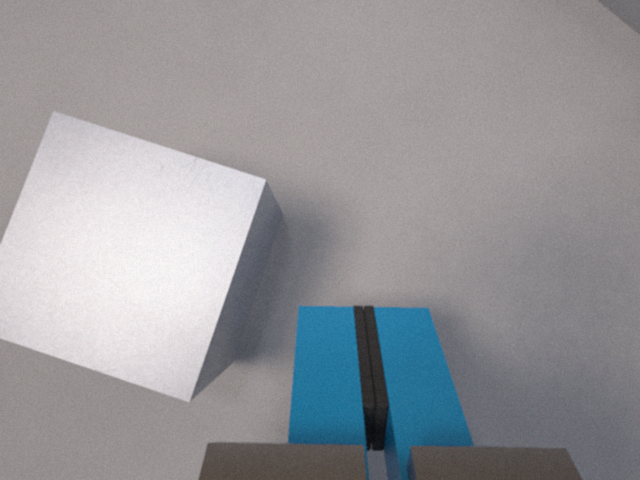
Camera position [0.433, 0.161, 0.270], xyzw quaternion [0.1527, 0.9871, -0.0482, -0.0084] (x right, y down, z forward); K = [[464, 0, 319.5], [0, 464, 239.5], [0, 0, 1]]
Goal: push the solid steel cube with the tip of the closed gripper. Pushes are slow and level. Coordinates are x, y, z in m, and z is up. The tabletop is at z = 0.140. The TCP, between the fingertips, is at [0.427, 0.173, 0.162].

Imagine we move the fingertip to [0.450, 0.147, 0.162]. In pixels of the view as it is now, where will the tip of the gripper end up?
[231, 246]

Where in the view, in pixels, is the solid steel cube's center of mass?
[159, 258]

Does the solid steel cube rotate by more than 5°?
Yes.

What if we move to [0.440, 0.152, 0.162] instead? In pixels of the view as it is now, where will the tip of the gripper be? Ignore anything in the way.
[278, 256]
